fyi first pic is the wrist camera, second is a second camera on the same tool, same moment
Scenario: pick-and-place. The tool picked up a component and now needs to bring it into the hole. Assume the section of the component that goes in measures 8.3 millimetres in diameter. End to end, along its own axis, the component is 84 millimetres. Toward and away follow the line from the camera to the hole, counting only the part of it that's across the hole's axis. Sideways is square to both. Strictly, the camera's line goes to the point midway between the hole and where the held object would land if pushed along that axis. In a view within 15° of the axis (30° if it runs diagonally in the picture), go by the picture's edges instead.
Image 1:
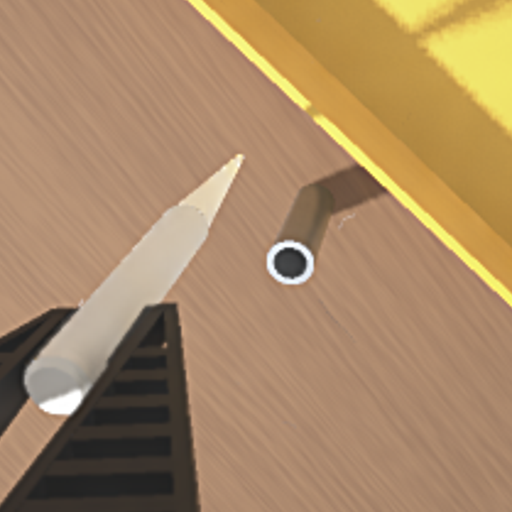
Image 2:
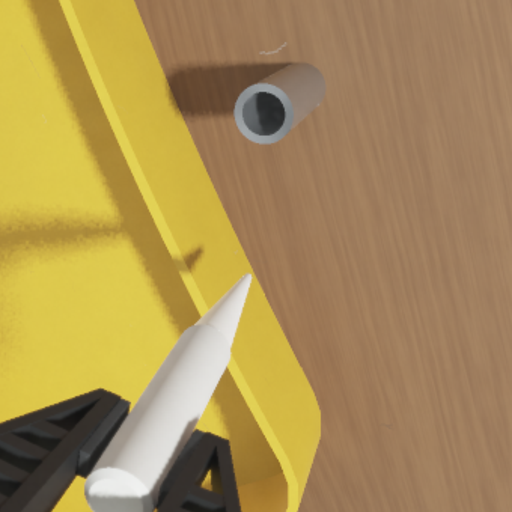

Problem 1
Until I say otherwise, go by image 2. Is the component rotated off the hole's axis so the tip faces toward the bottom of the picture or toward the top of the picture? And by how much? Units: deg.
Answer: Down, 1°
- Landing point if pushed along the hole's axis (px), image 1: (247, 148)
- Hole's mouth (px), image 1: (290, 263)
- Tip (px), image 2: (248, 277)
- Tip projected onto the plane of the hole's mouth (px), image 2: (255, 266)
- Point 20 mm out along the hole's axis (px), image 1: (273, 304)
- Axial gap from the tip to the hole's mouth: 6.6 mm
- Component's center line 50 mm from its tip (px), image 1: (157, 261)
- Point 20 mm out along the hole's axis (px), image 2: (238, 132)
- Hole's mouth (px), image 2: (263, 113)
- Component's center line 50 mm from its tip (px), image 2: (184, 384)
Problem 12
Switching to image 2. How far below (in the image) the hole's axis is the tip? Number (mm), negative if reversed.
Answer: 33.5
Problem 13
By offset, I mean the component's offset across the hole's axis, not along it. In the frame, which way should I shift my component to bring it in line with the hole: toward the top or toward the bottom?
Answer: top
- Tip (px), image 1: (240, 157)
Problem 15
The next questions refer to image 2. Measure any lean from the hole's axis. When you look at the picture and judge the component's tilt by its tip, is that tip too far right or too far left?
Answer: The tip is too far left.
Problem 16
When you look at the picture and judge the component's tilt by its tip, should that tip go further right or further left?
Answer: The tip should go further right.
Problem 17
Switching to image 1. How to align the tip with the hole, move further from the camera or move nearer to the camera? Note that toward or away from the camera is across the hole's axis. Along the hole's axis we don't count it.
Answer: Further
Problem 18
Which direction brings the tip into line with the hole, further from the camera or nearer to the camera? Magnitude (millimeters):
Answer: Further, 23.6 mm
